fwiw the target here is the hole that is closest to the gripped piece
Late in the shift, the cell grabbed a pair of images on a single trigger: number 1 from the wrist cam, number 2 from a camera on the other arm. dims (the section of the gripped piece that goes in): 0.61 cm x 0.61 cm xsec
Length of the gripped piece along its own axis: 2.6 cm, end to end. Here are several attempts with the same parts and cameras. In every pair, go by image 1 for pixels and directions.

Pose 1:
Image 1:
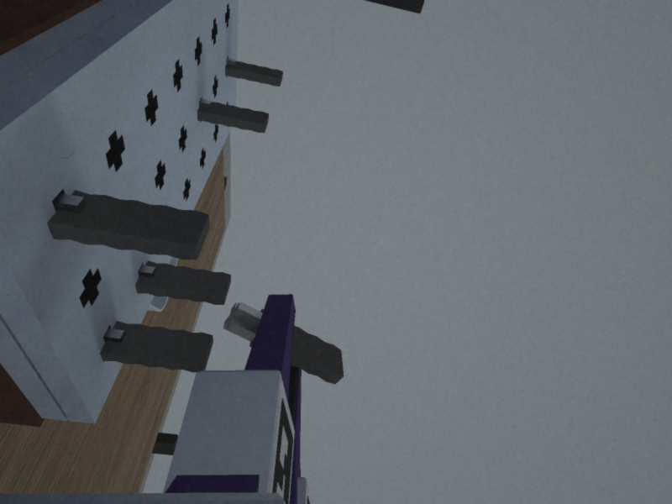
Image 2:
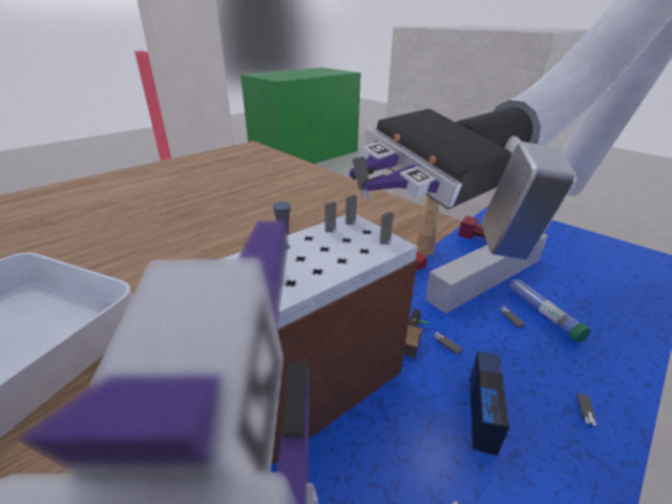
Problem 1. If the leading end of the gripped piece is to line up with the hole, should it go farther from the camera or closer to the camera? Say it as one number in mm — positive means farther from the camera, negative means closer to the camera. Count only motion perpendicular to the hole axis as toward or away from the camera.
-2.0
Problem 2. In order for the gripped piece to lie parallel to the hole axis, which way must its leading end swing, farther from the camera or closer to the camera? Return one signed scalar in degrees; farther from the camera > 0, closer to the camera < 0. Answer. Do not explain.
20
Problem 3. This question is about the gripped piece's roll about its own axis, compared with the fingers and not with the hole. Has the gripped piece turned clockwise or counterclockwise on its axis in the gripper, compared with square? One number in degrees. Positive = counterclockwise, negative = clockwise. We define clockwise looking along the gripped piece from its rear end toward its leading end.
-15
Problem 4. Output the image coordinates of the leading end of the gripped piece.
[231, 315]
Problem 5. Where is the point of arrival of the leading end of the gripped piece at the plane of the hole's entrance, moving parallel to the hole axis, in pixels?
[94, 295]

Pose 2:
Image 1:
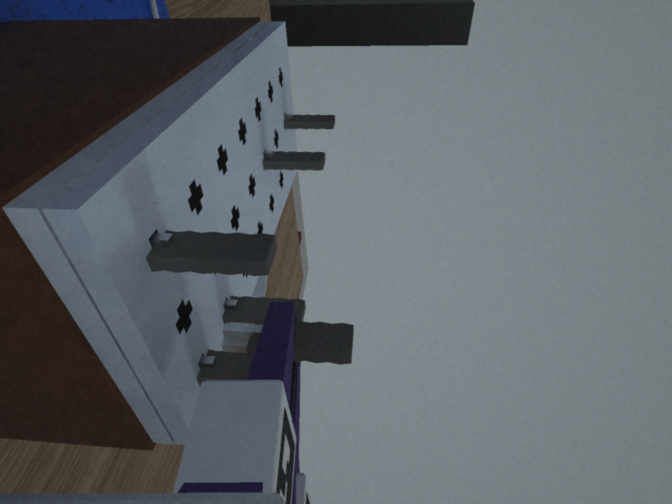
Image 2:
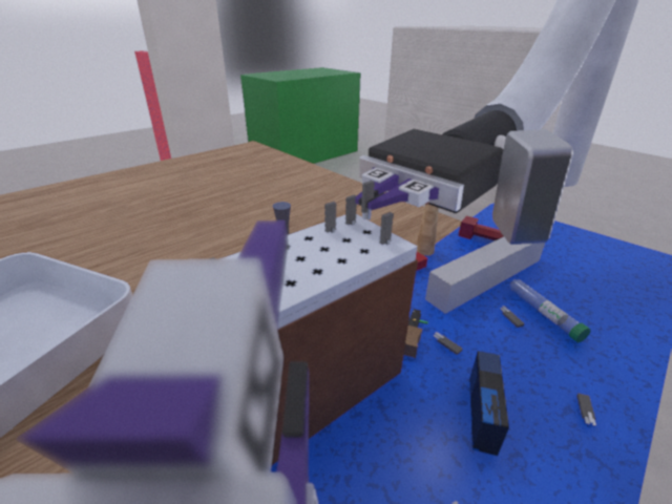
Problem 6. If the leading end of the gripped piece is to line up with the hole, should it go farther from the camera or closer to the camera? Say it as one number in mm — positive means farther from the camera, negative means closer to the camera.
-1.3
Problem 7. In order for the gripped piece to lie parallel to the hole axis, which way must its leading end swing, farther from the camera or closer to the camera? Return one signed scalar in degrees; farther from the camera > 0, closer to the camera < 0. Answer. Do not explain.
0
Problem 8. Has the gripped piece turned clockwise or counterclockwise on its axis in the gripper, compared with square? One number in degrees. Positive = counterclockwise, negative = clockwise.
-6
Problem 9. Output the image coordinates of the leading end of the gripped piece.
[226, 336]
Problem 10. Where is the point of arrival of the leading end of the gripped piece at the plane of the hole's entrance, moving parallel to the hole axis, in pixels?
[185, 334]

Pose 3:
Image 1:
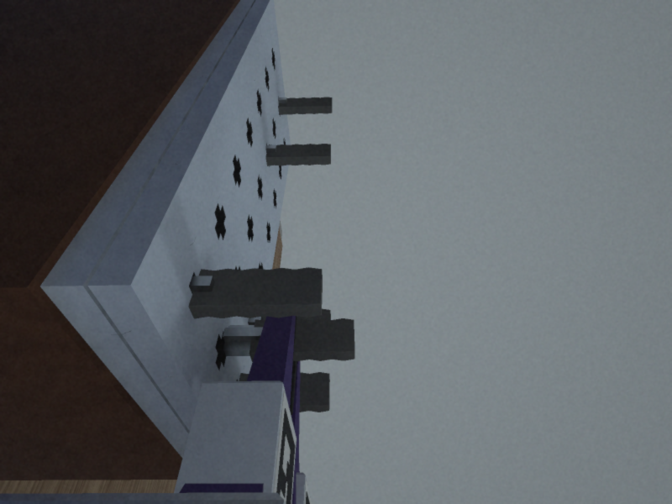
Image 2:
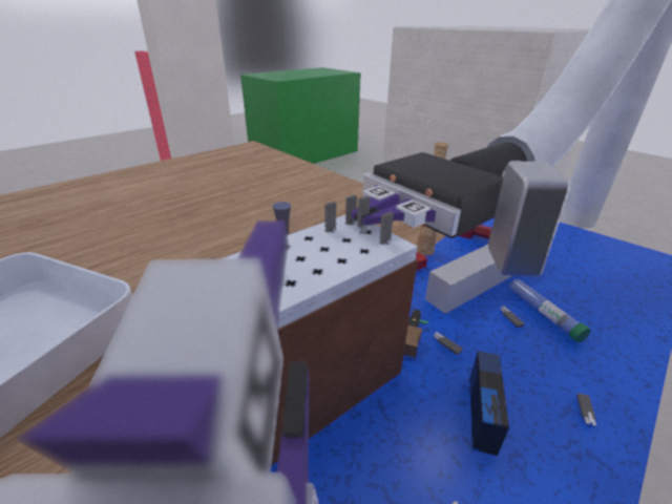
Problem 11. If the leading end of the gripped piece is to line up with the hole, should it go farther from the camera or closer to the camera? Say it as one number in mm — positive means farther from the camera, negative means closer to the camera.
-2.9
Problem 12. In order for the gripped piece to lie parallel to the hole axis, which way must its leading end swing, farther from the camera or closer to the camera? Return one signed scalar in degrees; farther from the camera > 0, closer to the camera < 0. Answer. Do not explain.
0
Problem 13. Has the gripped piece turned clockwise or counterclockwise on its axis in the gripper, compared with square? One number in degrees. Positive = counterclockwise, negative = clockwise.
0
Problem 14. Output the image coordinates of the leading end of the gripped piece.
[226, 340]
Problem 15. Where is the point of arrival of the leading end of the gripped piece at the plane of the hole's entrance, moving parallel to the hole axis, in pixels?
[226, 340]

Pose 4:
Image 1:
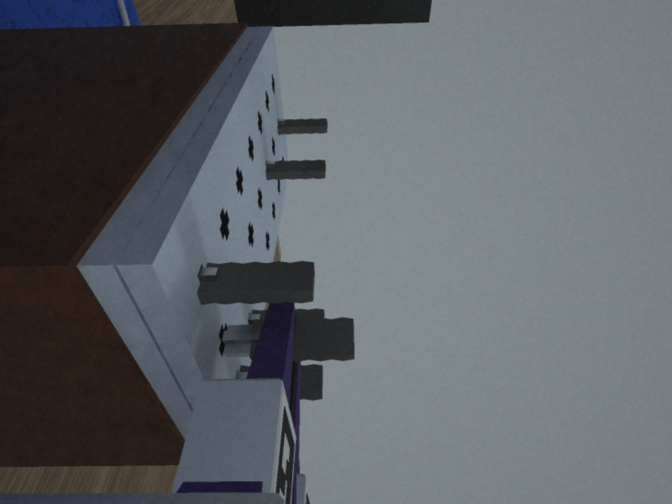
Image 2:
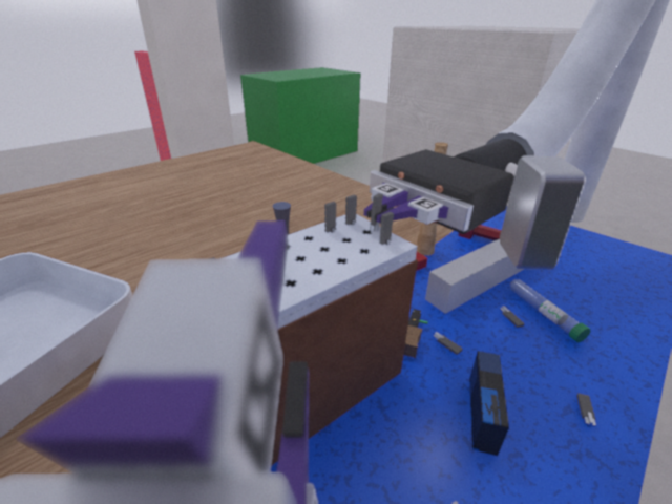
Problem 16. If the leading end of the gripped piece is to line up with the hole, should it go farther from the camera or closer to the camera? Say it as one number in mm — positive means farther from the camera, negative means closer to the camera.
4.7
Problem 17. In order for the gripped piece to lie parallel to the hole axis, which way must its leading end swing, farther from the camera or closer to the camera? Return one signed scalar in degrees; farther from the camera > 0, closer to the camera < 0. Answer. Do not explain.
-2
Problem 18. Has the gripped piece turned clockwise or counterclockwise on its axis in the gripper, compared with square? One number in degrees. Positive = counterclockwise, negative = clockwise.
13
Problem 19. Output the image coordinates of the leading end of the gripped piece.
[227, 340]
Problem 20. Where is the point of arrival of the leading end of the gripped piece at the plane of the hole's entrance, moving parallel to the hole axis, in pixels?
[217, 341]
